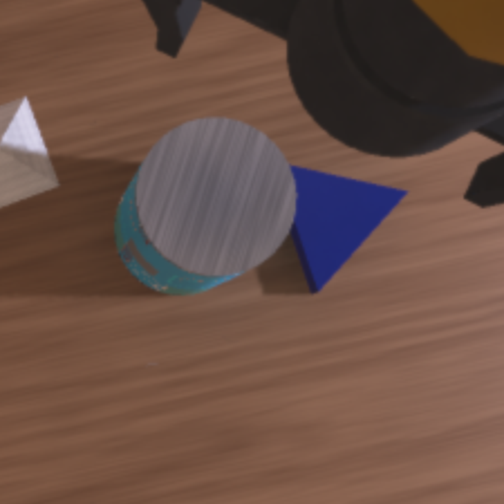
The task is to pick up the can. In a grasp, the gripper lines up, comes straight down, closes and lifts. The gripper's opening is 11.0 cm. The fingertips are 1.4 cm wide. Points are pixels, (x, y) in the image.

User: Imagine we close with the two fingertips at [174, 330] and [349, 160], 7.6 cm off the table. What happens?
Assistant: A finger catches its edge, and pushes it aside.
